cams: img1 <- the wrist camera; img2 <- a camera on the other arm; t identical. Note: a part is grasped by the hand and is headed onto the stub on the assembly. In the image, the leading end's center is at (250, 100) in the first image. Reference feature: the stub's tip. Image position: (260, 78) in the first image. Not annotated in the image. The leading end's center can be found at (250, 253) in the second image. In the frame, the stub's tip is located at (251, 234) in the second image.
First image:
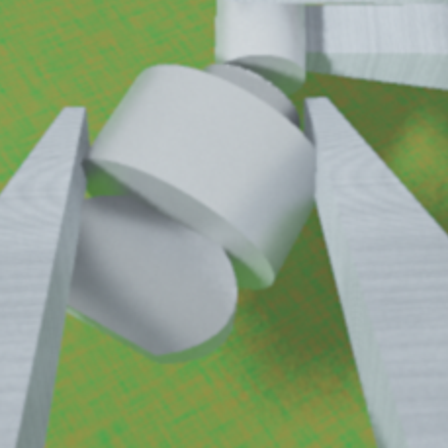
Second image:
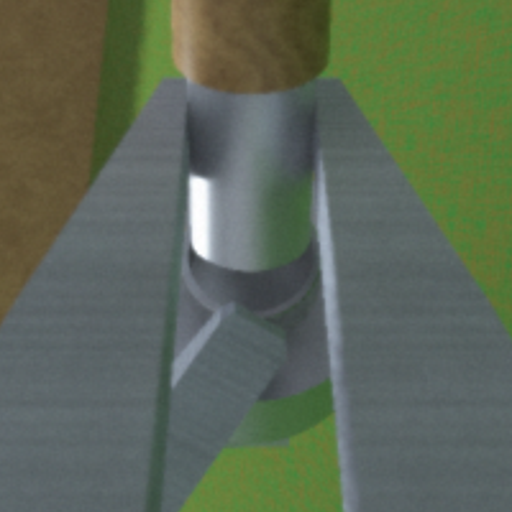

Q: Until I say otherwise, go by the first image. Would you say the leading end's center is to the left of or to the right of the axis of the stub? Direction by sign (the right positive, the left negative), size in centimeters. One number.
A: -0.21
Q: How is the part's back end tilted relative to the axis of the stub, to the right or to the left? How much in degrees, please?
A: 27 degrees left
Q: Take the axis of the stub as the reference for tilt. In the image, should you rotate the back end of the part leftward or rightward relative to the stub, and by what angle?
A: Rightward, 27°
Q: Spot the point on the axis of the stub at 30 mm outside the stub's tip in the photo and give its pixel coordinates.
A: (259, 209)
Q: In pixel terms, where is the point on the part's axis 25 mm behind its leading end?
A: (191, 197)
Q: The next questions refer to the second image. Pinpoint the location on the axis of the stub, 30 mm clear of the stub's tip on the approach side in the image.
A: (250, 372)
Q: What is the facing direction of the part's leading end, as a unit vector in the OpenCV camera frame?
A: [-0.01, -0.53, -0.85]
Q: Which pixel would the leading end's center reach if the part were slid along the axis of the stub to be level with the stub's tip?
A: (250, 227)
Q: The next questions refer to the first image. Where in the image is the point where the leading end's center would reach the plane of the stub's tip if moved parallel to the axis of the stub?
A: (250, 78)
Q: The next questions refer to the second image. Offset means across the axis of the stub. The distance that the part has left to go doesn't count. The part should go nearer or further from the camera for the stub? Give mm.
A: Nearer, 2.1 mm.
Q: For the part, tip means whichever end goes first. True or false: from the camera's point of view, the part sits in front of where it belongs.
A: False
